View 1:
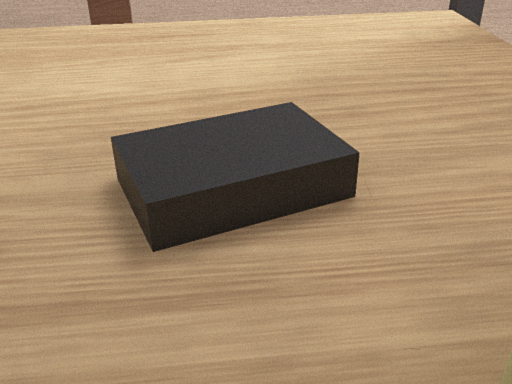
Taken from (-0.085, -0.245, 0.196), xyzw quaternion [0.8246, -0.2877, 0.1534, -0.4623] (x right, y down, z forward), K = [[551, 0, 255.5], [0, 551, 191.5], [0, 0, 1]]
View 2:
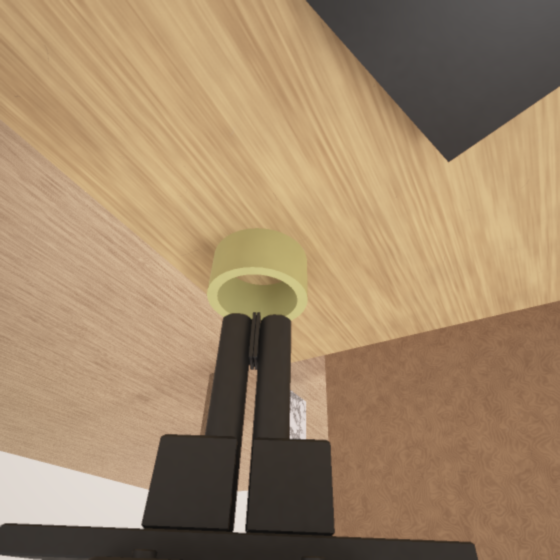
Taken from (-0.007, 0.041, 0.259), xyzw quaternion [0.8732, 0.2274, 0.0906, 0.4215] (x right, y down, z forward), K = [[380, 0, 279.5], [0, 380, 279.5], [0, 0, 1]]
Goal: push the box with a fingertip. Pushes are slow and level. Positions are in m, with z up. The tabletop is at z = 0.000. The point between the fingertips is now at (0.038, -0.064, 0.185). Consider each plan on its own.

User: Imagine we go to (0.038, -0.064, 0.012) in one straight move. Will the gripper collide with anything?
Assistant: No.

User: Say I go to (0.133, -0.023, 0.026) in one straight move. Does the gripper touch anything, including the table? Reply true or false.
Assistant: true

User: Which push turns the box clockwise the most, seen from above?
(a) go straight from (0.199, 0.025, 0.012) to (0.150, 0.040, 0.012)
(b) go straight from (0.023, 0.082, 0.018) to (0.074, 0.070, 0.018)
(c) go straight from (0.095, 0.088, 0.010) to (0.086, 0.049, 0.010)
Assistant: (b)

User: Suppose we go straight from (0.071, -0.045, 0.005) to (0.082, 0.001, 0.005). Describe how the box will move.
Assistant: It slides, and turns clockwise by about 5° (seen from above).

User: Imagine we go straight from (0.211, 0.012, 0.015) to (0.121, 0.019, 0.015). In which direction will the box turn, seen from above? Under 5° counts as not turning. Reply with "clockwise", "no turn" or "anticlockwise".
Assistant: no turn

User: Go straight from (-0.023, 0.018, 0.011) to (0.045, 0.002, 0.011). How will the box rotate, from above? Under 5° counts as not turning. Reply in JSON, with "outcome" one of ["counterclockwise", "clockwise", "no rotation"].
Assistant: {"outcome": "counterclockwise"}
